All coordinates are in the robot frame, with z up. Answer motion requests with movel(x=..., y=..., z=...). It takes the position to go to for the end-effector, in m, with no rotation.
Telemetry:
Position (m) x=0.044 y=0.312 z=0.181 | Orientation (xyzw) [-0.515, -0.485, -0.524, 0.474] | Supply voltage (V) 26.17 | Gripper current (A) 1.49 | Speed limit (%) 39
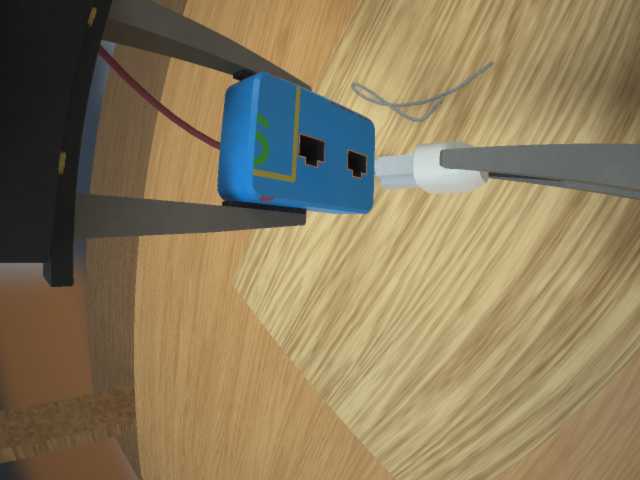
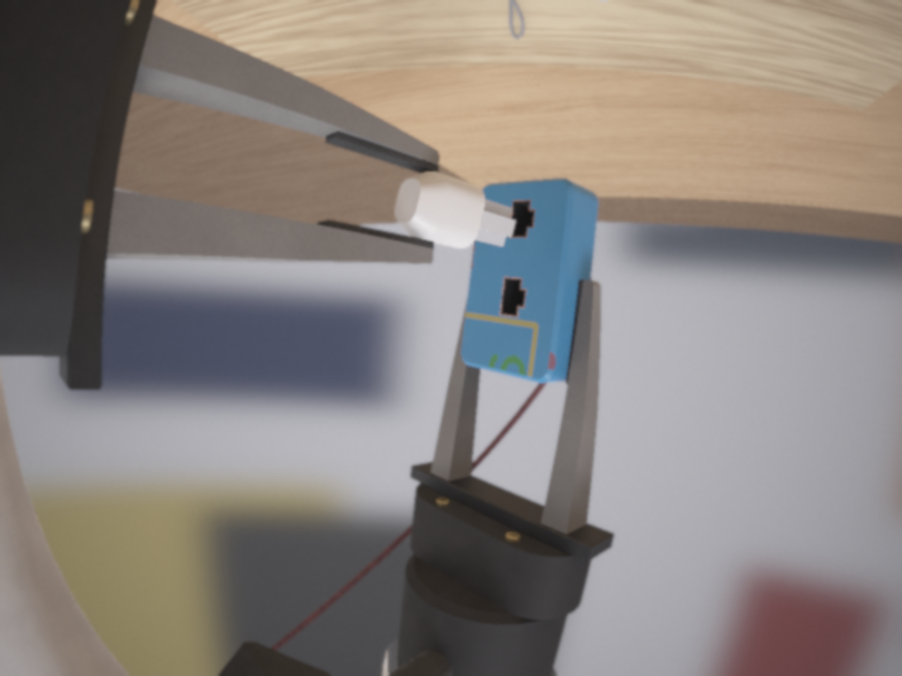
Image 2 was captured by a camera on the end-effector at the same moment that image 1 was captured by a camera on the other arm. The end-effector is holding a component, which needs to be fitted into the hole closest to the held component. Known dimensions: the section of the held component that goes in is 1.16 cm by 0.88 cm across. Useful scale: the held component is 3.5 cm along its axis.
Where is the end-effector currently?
x=0.044 y=0.312 z=0.181
